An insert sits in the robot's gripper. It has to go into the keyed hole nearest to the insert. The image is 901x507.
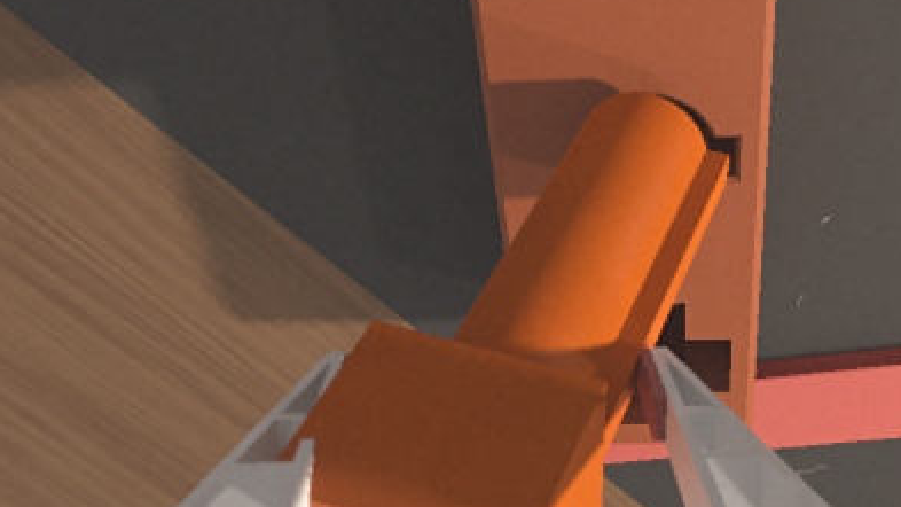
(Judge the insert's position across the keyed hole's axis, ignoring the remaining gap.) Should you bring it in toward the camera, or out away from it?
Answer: Out away from it
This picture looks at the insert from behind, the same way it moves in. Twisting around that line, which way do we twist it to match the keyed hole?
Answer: Counterclockwise.
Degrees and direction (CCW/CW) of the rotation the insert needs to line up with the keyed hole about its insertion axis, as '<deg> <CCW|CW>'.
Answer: 5 CCW
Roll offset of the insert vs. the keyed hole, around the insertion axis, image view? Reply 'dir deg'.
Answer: cw 5
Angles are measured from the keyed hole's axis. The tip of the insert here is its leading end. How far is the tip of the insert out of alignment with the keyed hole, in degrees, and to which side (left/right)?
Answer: 16 degrees, right
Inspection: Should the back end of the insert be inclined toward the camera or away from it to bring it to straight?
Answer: The back end should be inclined 5° toward the camera.
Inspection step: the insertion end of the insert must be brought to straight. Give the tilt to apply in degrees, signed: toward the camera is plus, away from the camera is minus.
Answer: -5°
